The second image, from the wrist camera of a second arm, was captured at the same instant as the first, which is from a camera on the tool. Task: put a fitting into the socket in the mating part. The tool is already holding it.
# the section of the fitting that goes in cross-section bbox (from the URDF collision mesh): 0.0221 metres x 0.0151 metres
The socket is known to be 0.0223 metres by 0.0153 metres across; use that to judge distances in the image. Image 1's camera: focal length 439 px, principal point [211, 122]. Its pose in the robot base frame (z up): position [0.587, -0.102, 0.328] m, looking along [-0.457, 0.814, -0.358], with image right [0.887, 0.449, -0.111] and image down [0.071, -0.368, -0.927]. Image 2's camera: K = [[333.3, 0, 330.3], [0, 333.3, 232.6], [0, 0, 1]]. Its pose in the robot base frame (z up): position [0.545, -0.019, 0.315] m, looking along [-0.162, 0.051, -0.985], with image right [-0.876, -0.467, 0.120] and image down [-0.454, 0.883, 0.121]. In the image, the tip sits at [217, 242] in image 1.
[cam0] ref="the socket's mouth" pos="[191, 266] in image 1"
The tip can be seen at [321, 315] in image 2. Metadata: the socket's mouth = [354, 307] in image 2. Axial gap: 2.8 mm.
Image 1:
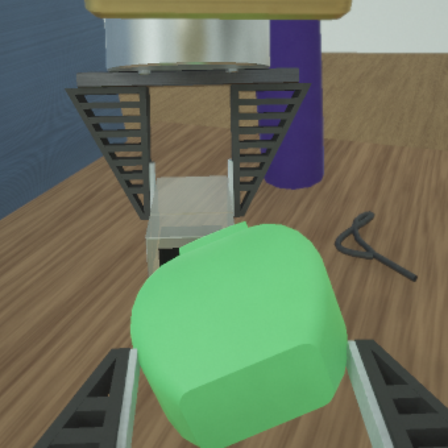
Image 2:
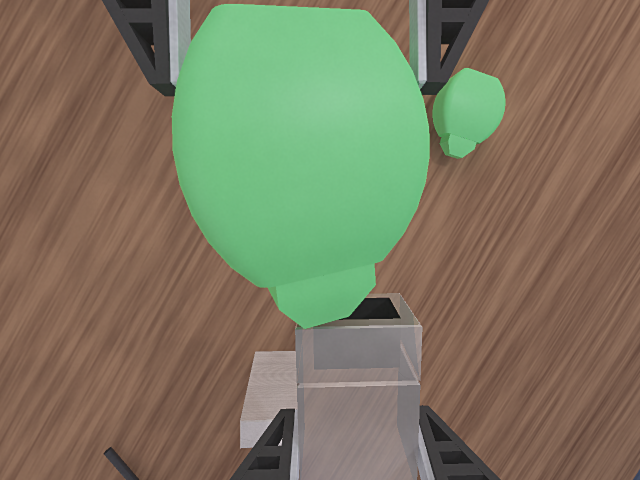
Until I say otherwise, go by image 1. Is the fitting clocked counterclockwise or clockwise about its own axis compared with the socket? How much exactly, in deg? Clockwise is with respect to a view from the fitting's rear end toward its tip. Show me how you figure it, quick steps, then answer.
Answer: Across its tip, its midline runs from [202, 248] to [232, 235]
Matched to the socket, that would run from [201, 243] to [233, 240]
So it's rolled about 20° counterclockwise
=> counterclockwise, 20 degrees

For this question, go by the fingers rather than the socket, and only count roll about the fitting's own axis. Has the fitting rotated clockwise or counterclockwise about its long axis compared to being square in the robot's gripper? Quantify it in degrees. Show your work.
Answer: Across its tip, its midline runs from [202, 248] to [232, 235]
Square in the fingers, that would run from [201, 243] to [233, 240]
So it's rolled about 20° counterclockwise
=> counterclockwise, 20 degrees

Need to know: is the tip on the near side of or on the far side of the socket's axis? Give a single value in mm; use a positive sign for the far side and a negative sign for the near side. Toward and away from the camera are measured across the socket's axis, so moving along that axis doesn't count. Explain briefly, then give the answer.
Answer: Image 1: tip at [217, 242], socket at [191, 266]
Image 2: tip at [321, 315], socket at [354, 307]
Let g be the gap along the axis, d the offset away from image 1's camera, and s the offset to the right in image 1
s ≈ 8.9 mm
In image 1 it looks -7.7 mm out along the axis: 0.6 g + 0.8 d - 0.04 s = -7.7
In image 2 it looks -1.9 mm out along the axis: 0.93 g + 0.37 d - 0.04 s = -1.9
Solving: g = 2.8 mm, d = -11.3 mm
=> -11.3

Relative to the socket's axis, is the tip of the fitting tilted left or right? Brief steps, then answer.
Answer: Tip at [217, 242]
50 mm back along its center line: [246, 352]
If it were straight, that would be at [227, 371]
The difference has a component of 19.2 px right
At about 4.47 px/mm, that's 19.2 / 4.47 = 4.3 mm
Its rear end leans asin(4.3 / 50) = 5° that way, so its tip points left
=> left

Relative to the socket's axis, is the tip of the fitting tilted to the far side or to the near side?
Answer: far side

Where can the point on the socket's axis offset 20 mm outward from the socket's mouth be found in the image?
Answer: [191, 308]

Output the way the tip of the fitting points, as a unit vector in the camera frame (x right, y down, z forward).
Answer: [-0.12, -0.23, 0.97]

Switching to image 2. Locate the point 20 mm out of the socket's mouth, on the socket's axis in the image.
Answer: [354, 236]

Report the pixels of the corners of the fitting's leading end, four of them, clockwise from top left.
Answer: [295, 314], [337, 303], [349, 316], [304, 329]

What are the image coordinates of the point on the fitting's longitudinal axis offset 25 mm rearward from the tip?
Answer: [310, 213]

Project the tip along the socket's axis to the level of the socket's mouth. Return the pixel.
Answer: [322, 326]

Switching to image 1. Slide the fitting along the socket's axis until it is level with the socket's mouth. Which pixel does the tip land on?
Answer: [217, 237]
